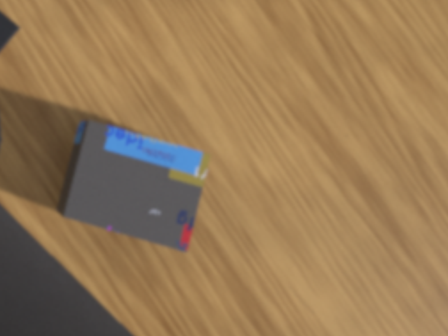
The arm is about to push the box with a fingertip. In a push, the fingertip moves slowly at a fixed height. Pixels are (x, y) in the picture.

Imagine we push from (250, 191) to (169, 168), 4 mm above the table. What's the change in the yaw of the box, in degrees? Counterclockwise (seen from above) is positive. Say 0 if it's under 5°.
13
